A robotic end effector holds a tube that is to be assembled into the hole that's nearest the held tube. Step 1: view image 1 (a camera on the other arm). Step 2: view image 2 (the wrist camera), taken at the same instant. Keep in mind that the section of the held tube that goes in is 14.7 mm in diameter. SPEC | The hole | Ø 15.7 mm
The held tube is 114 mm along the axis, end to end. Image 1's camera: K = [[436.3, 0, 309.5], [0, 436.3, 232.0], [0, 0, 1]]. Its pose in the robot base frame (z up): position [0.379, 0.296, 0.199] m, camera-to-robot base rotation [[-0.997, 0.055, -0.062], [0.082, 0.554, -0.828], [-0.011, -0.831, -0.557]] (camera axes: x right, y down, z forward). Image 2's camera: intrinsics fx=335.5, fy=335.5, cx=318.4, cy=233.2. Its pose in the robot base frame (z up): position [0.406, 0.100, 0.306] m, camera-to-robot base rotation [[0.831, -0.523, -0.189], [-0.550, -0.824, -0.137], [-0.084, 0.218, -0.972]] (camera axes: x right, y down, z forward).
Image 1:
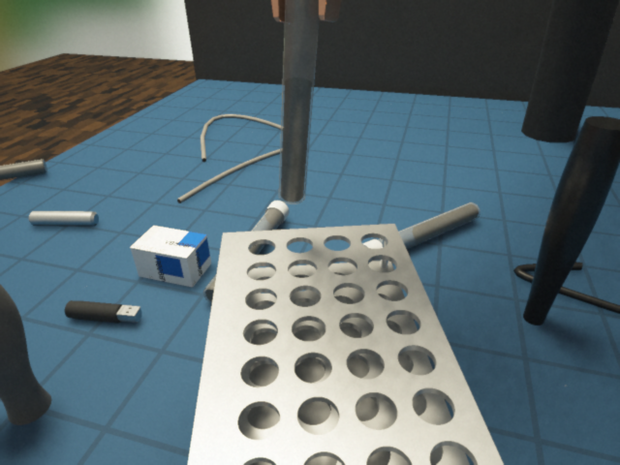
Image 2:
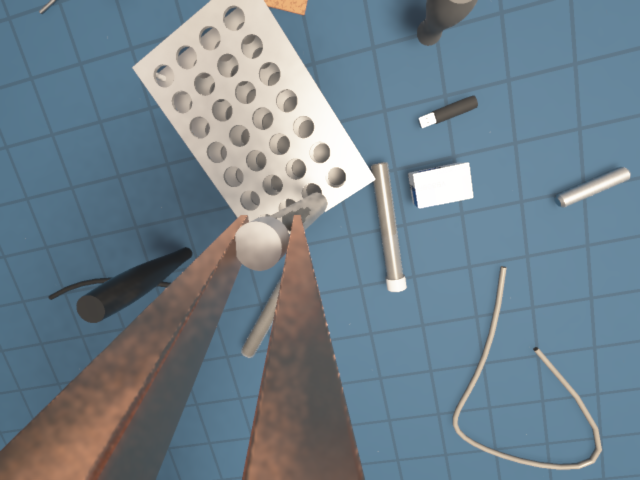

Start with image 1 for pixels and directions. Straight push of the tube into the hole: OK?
No. Tilt the tube's tail end 5 degrees left and 3 degrees farther from the camera, pivoting on its tip. Move the tube 3.5 mm right and 6.7 mm closer to the camera. Then guide it straight in.
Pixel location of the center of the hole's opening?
(299, 244)
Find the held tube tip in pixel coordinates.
(291, 197)
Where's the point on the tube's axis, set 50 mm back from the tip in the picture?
(296, 109)
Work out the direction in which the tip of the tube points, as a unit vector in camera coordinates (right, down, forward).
[-0.07, 0.80, 0.59]
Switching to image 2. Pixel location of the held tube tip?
(317, 203)
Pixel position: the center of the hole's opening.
(311, 193)
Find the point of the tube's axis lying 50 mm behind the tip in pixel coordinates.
(300, 215)
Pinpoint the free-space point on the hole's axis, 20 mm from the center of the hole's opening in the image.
(308, 196)
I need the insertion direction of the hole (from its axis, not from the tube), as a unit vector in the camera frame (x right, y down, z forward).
[0.08, -0.22, 0.97]
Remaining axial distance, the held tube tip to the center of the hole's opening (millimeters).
27.1 mm
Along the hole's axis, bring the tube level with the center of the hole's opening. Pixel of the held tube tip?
(320, 198)
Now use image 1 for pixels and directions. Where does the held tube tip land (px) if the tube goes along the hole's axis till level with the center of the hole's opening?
(293, 238)
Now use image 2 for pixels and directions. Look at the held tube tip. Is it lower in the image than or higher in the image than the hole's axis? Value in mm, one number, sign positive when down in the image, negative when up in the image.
+3.8
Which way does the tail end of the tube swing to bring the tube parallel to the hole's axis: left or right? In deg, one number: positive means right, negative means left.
+5
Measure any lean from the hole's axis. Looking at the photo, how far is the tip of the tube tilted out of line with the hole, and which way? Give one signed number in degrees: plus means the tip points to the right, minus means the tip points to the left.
5°
